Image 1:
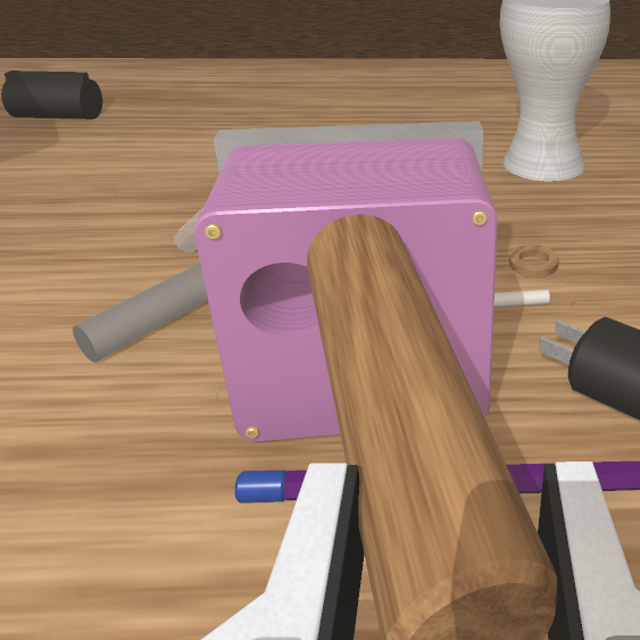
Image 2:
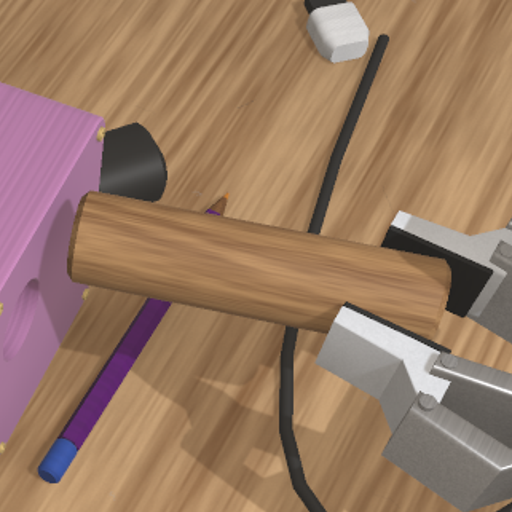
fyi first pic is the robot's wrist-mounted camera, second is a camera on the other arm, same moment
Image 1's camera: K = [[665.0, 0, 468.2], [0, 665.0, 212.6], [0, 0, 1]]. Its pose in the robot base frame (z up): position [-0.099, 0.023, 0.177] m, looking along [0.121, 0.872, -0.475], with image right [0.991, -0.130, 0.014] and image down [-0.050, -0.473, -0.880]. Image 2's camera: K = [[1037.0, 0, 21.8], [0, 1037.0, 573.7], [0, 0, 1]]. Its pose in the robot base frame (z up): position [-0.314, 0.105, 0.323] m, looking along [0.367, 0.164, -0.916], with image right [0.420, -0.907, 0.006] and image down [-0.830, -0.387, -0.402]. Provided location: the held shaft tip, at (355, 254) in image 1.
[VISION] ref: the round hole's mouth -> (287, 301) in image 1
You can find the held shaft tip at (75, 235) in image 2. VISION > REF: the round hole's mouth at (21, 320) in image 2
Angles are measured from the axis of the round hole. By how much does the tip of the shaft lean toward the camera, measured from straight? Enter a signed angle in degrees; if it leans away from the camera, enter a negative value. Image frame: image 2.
6°
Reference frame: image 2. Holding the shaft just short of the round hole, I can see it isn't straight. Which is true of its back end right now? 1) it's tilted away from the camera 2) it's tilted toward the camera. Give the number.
1
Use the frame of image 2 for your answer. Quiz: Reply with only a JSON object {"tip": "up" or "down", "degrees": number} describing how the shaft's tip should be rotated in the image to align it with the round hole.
{"tip": "up", "degrees": 9}
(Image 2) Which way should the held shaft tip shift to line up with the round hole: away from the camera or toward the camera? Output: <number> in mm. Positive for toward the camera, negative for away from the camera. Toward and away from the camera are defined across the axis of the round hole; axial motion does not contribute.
-2.7
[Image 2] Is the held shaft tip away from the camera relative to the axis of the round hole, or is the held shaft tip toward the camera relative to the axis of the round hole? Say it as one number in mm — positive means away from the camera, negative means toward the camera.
-2.7
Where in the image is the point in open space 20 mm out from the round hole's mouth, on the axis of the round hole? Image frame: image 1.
(279, 344)
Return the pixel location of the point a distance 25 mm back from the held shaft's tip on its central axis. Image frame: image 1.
(372, 305)
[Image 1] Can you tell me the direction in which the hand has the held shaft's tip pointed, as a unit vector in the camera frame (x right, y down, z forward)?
[-0.31, -0.45, 0.84]
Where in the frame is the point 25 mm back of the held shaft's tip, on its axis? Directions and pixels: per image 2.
(157, 251)
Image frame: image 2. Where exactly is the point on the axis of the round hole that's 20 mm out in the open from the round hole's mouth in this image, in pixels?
(80, 342)
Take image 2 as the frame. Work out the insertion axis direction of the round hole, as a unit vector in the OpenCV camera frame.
[-0.91, -0.39, 0.16]
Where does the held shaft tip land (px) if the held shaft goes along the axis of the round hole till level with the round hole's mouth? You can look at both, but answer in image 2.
(51, 226)
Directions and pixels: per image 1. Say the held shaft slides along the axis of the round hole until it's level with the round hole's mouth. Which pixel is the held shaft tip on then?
(355, 239)
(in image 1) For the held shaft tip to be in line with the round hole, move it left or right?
left
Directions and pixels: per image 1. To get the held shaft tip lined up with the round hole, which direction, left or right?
left
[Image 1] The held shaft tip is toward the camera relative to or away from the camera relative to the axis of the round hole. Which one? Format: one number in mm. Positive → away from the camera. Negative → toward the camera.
-23.4
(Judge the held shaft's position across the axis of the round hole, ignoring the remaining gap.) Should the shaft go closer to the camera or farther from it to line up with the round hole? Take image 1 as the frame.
Farther
